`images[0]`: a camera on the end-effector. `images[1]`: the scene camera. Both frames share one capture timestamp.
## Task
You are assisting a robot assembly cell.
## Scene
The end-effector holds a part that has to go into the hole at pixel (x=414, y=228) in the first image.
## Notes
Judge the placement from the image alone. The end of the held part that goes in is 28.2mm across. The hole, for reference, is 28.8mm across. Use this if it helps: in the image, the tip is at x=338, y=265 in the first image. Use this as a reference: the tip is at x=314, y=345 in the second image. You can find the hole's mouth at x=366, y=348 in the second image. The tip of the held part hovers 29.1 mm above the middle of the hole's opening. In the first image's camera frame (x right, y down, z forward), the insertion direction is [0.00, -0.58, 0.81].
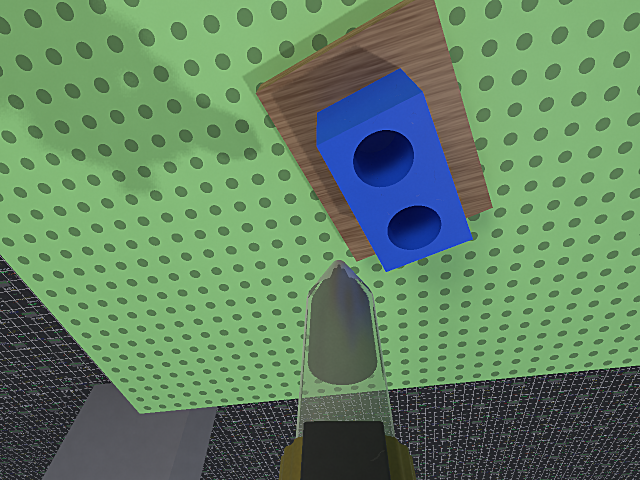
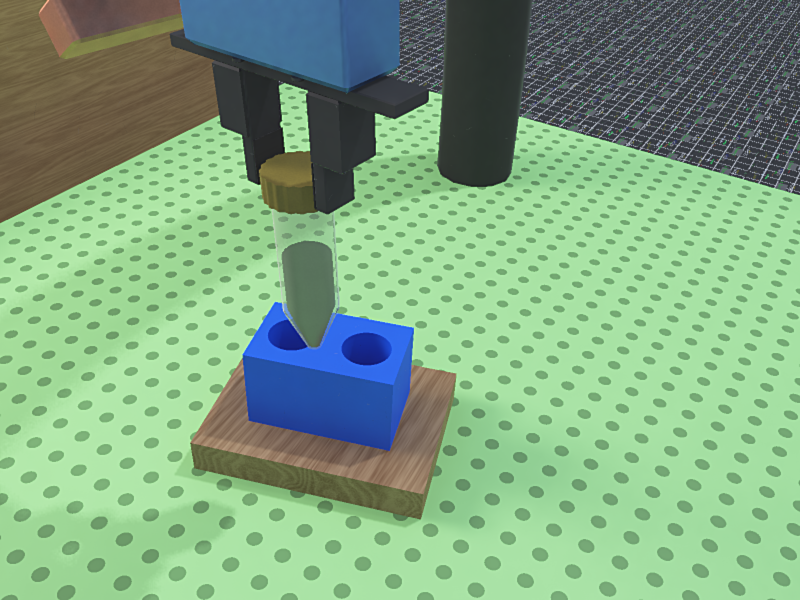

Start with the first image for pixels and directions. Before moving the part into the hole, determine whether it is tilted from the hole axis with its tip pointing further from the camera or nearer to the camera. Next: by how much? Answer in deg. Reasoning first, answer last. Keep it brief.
If it were straight, the part would be seen about 40° from end-on
It's seen about 37° from end-on
Its rear end leans 40 - 37 = 3° nearer to the camera, so its tip points further from the camera
So: further, 3 degrees
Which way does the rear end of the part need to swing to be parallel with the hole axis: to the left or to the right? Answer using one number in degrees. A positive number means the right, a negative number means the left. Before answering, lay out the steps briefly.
Tip at x=338, y=265
50 mm back along its center line: x=341, y=350
If it were straight, that would be at x=344, y=354
The difference has a component of 1.3 px to the left
At about 2.74 px/mm, that's 1.3 / 2.74 = 0.5 mm
Its rear end leans asin(0.5 / 50) = 1° that way, so its tip points to the right
So: 1
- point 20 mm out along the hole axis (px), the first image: x=422, y=251
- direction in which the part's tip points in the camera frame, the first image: [0.02, -0.55, 0.84]
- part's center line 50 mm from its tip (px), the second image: x=307, y=264
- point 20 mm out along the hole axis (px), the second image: x=367, y=321
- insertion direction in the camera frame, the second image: [-0.04, 0.80, 0.60]
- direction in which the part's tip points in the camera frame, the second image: [0.00, 0.81, 0.59]
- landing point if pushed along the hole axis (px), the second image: x=315, y=386
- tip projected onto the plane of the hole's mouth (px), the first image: x=336, y=231
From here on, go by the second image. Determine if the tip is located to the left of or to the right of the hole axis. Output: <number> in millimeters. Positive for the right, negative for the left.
-28.1
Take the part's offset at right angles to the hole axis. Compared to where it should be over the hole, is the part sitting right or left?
left
